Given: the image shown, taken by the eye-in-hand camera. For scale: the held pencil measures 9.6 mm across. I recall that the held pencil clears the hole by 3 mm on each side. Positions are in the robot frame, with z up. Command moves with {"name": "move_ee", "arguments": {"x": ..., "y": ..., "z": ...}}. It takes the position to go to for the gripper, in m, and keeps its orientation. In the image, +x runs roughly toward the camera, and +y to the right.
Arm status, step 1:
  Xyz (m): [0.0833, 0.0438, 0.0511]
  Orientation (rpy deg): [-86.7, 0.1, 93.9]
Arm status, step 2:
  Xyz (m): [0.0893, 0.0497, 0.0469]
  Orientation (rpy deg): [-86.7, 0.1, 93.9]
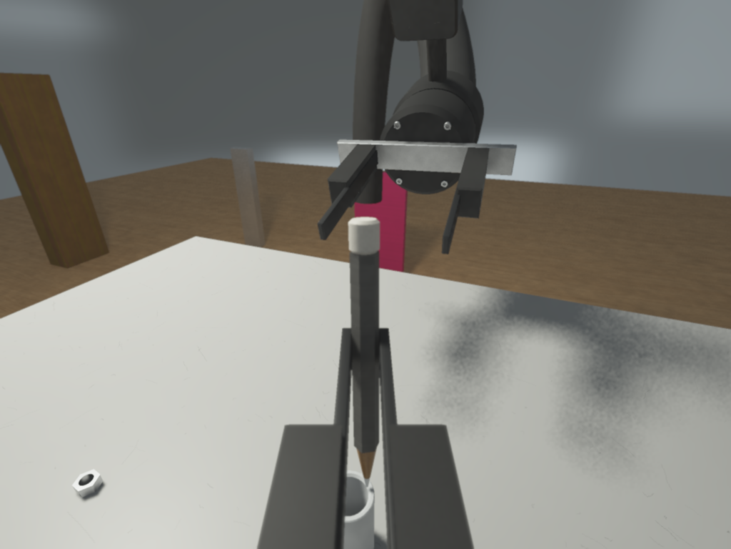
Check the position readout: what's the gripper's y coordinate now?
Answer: 0.0497 m
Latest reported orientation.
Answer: [-86.7, 0.1, 93.9]
